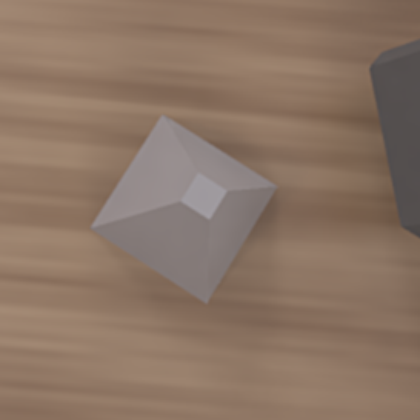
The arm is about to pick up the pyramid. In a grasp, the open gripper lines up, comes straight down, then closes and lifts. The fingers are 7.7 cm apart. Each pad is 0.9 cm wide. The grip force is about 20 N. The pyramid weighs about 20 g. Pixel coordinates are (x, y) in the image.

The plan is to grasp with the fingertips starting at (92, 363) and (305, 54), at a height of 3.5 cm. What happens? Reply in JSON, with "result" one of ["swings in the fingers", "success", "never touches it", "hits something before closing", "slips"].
{"result": "success"}
